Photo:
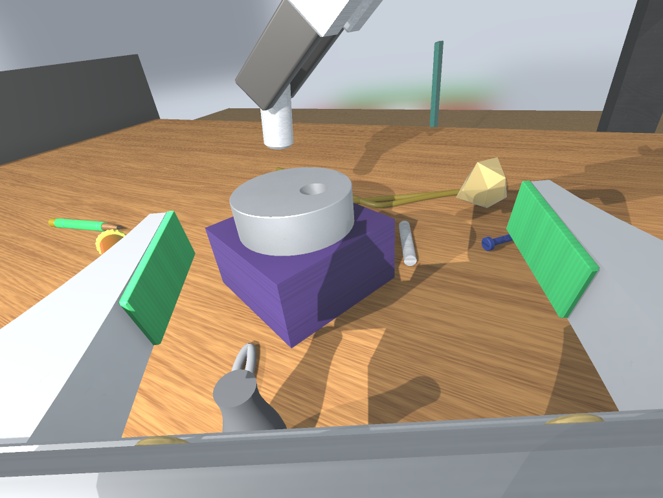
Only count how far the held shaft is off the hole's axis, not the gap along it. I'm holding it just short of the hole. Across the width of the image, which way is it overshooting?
To the left.

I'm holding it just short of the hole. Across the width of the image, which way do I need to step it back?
To the right.

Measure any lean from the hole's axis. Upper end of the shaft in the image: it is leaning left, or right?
right

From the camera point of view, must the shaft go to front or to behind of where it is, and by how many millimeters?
To front, 6.4 mm

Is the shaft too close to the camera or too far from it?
Too far
